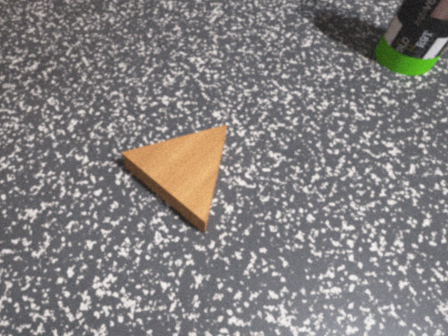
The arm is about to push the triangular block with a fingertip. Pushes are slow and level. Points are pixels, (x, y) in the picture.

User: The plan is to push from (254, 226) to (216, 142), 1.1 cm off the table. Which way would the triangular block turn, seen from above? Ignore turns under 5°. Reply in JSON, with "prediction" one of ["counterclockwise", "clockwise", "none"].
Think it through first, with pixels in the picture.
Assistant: In the picture, it goes mostly up.
The center of mass is at (184, 170).
The push's line passes right of the center of mass.
Pushing up, right of the center of mass, turns it counterclockwise.
Answer: {"prediction": "counterclockwise"}
